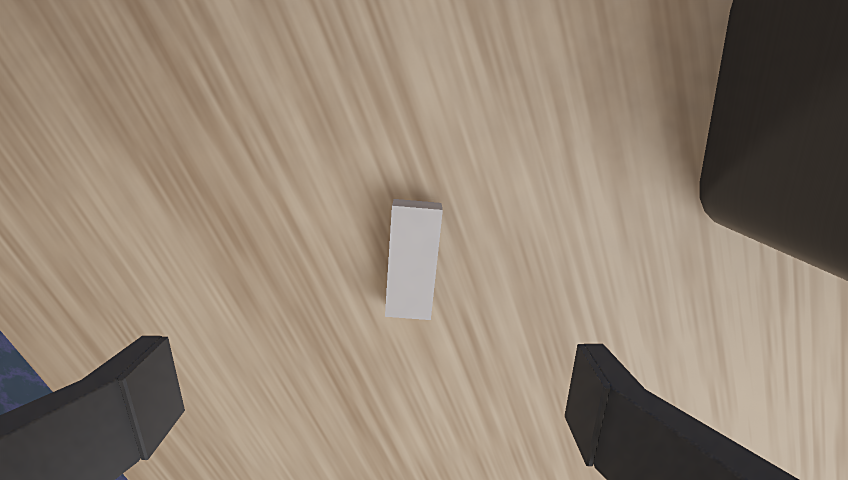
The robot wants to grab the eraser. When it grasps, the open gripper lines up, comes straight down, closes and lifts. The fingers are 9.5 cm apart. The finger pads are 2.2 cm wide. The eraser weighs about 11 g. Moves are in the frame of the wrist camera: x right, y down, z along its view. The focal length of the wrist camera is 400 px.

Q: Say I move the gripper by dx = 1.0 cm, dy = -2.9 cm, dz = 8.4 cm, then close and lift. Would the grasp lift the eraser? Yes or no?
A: Yes

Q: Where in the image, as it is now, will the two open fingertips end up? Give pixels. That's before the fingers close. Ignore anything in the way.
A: (314, 248) and (523, 252)

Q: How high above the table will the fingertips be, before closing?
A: 0.5 cm

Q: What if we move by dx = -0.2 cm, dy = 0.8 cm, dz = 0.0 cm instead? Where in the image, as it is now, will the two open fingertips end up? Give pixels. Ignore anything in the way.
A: (170, 408) and (562, 414)

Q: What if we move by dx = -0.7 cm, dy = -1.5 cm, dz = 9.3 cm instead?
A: (283, 276) and (484, 280)
